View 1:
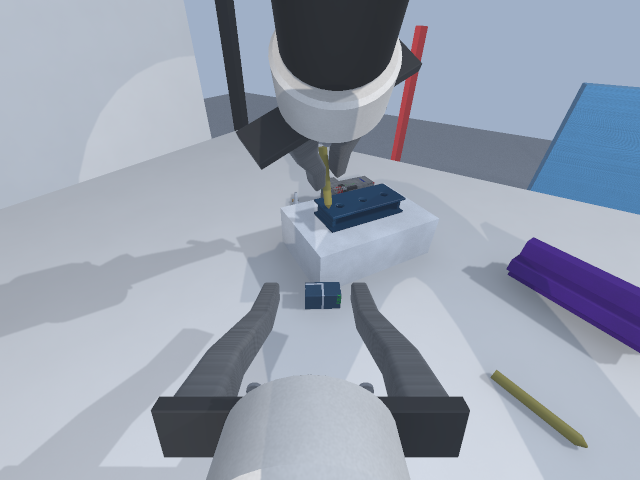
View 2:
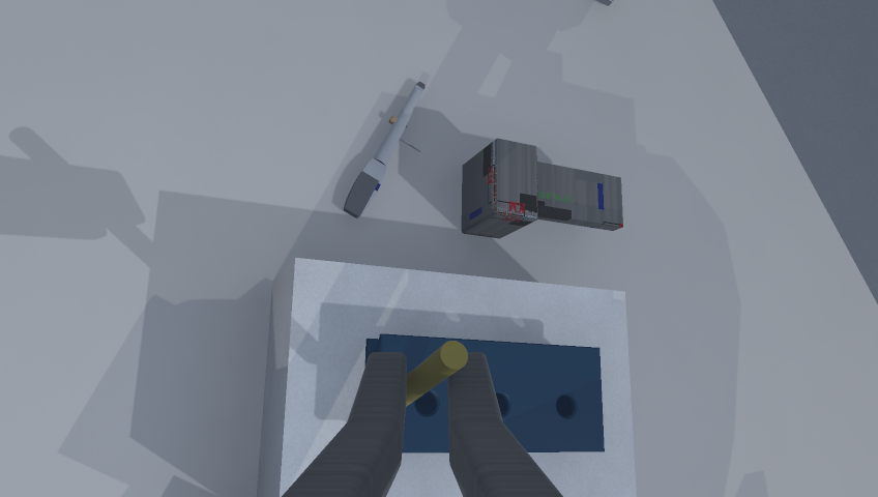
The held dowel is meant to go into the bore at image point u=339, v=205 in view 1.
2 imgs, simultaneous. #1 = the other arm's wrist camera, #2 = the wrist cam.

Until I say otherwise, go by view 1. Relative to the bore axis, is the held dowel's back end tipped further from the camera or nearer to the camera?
Further
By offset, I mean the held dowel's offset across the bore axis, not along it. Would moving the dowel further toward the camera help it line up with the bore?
No
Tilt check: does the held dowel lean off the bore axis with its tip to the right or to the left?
Right
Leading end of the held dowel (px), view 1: (328, 208)
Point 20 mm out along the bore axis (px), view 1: (341, 184)
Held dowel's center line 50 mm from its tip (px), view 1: (322, 148)
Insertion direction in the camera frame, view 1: [-0.03, 0.80, 0.60]
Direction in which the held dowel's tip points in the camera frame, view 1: [0.11, 0.87, 0.48]
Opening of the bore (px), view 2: (426, 402)
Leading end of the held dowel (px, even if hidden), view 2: (392, 402)
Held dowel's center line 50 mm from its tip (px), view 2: (452, 356)
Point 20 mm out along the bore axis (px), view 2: (454, 401)
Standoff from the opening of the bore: 0 mm
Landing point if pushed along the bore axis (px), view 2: (391, 402)
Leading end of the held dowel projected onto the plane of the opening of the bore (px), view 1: (328, 208)
